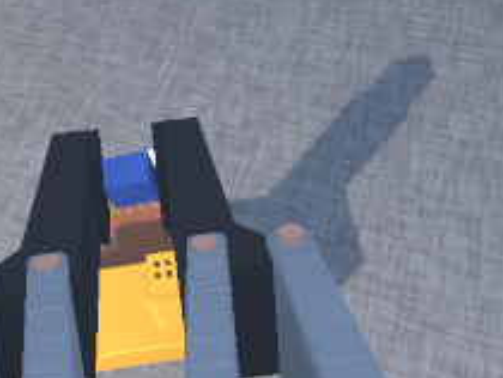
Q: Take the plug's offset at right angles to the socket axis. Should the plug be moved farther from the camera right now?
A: No

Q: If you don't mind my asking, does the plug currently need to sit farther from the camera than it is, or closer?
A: closer

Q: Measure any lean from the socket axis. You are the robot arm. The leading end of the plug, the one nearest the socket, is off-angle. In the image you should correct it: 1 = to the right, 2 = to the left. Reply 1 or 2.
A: 2

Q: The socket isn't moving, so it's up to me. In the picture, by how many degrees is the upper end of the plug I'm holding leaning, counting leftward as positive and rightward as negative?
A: 5°

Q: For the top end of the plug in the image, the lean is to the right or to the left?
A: left
